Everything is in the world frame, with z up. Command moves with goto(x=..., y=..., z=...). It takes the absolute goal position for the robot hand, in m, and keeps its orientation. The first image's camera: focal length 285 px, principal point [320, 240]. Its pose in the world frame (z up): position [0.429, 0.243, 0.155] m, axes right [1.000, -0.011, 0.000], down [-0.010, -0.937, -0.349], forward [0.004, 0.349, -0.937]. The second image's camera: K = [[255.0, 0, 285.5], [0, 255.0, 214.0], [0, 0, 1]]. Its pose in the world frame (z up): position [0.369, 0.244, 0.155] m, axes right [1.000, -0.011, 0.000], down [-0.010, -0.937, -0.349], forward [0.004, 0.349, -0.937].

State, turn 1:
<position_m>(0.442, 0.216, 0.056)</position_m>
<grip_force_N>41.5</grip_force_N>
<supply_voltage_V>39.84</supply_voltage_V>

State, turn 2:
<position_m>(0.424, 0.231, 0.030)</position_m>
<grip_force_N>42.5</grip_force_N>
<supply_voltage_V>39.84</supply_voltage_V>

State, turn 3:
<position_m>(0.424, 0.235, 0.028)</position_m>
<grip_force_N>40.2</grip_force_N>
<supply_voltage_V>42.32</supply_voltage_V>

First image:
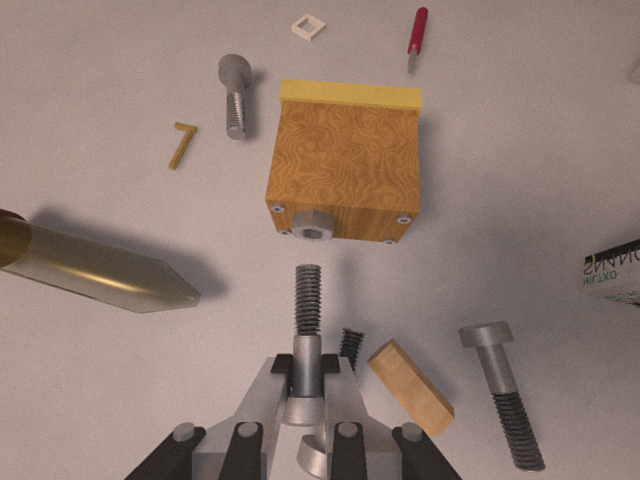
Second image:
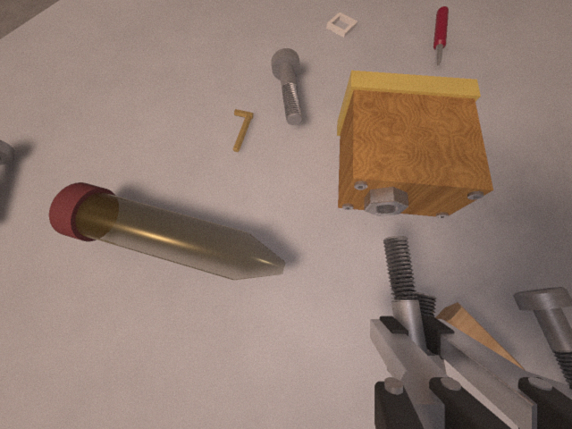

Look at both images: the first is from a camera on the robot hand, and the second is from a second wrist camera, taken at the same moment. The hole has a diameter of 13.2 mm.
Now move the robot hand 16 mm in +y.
goto(x=0.424, y=0.251, z=0.028)
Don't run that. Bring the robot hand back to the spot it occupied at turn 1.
goto(x=0.442, y=0.216, z=0.056)
